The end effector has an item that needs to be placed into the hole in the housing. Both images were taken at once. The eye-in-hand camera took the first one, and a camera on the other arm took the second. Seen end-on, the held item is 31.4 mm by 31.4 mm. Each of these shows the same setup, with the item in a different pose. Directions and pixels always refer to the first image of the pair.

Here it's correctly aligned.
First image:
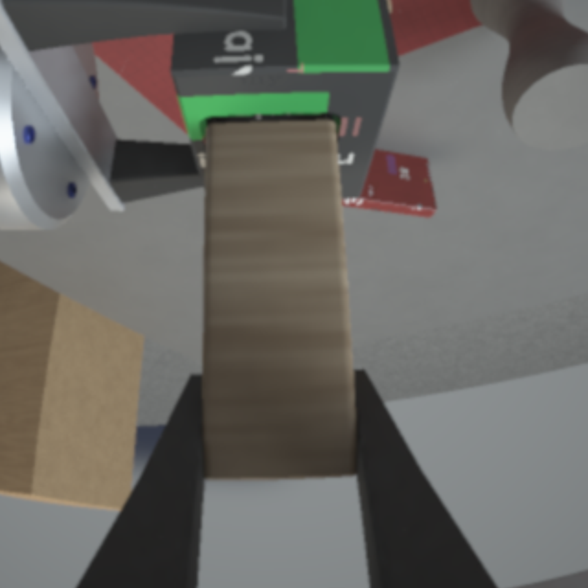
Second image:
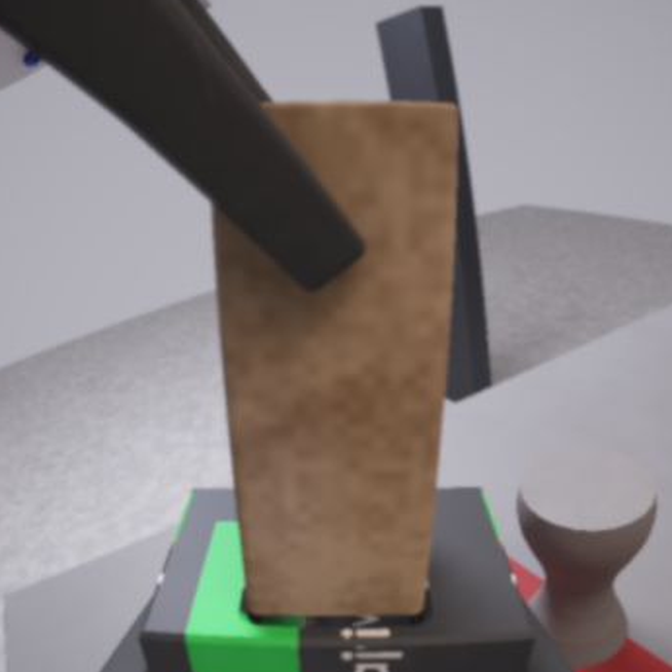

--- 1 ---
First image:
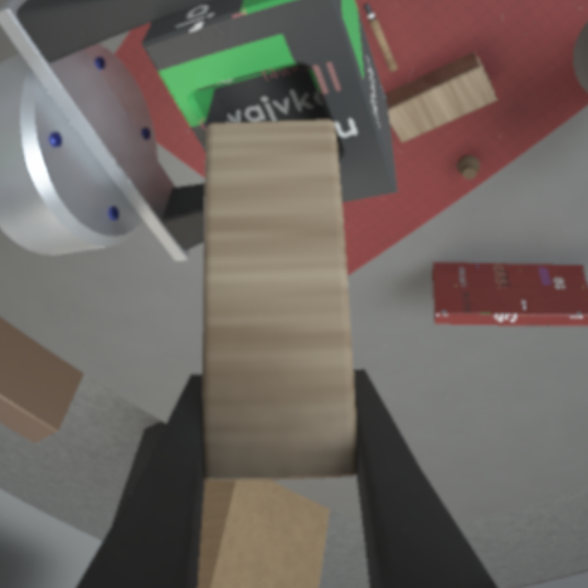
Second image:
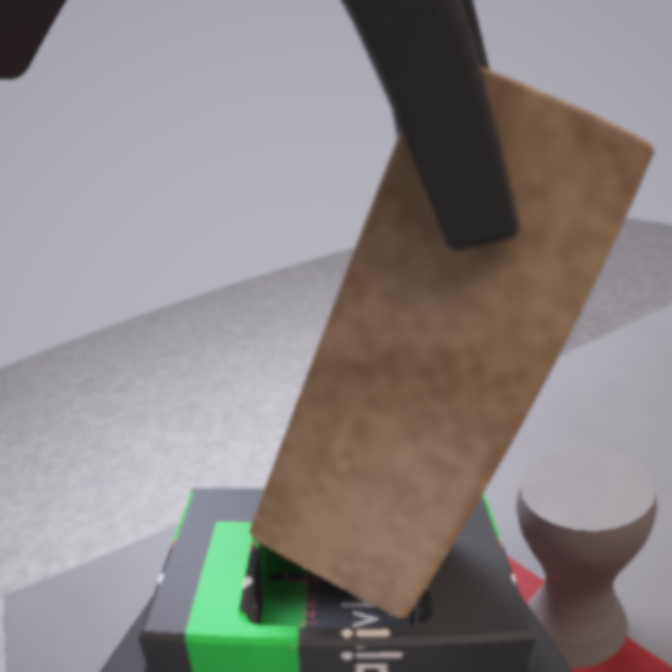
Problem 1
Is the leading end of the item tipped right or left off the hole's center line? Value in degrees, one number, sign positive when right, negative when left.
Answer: -7.6

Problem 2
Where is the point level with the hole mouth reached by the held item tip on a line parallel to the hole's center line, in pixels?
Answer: (273, 134)

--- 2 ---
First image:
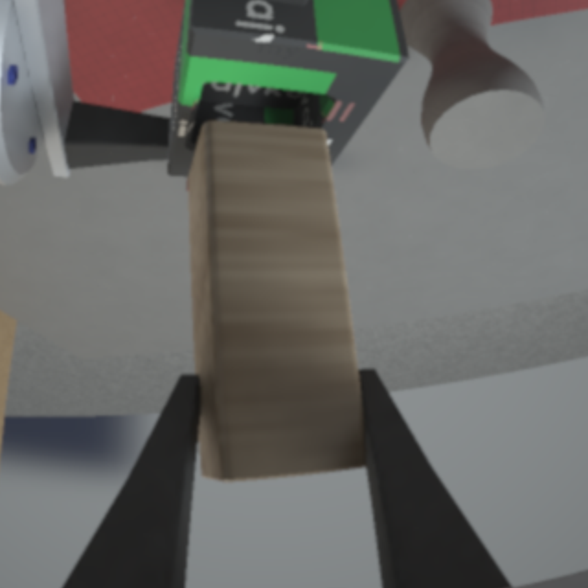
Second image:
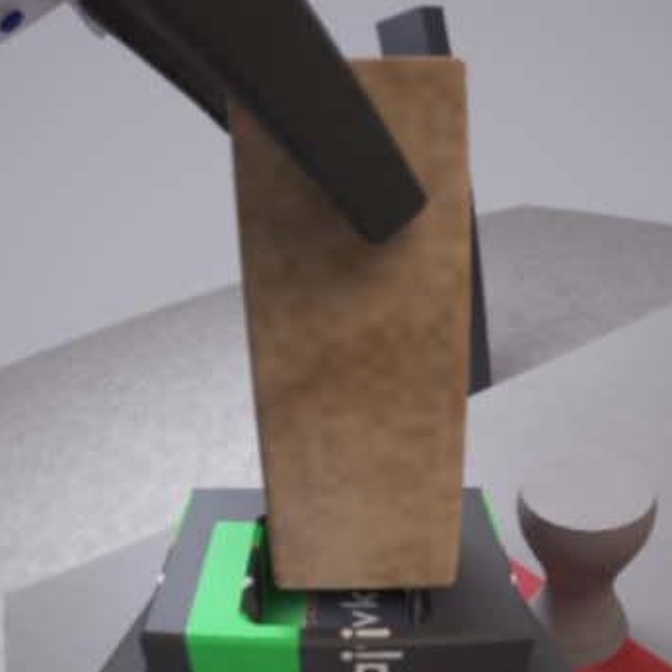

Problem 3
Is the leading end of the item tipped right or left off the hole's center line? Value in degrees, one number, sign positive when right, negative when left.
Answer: -3.2

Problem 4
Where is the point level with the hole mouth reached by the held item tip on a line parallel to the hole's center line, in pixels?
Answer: (252, 135)

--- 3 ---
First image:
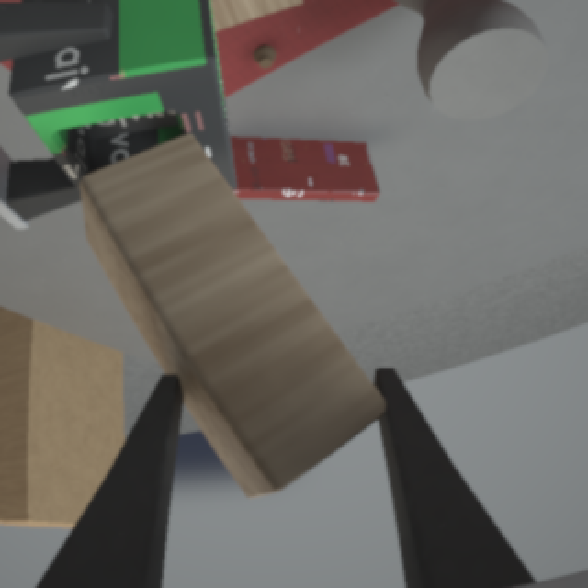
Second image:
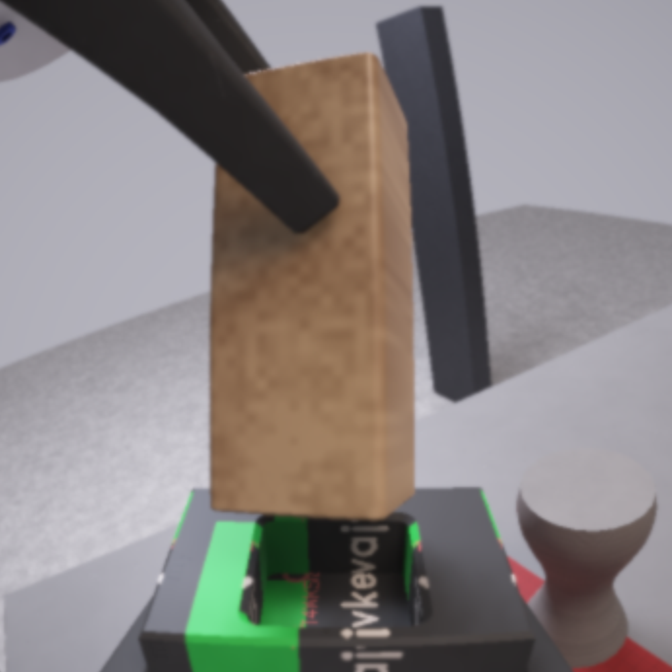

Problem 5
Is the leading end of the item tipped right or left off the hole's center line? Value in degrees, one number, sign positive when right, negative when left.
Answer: -25.1

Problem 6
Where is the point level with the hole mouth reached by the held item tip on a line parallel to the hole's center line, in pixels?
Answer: (134, 146)

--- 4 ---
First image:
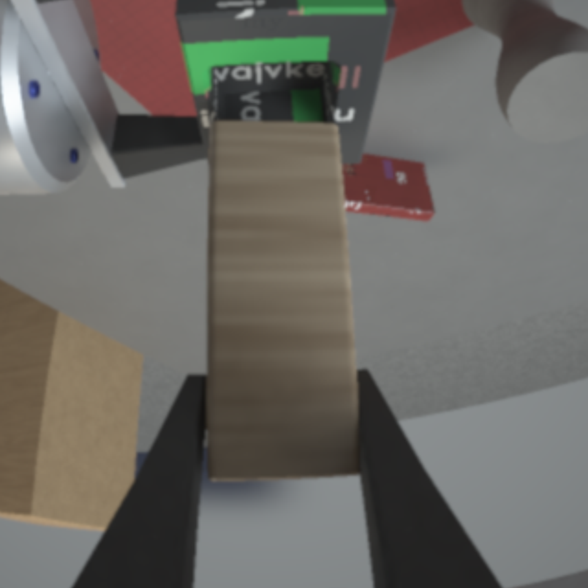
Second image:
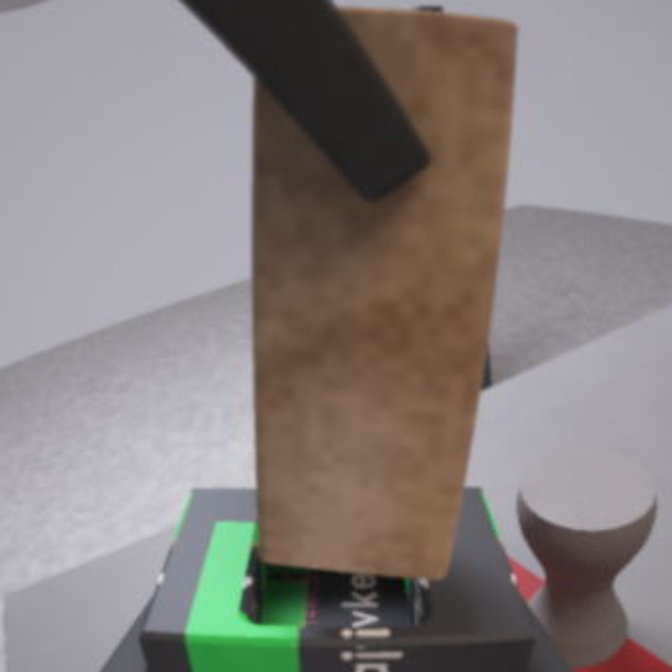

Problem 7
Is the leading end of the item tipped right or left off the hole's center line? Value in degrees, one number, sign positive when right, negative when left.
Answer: 1.2

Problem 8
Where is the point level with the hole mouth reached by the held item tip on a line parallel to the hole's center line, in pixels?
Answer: (267, 113)
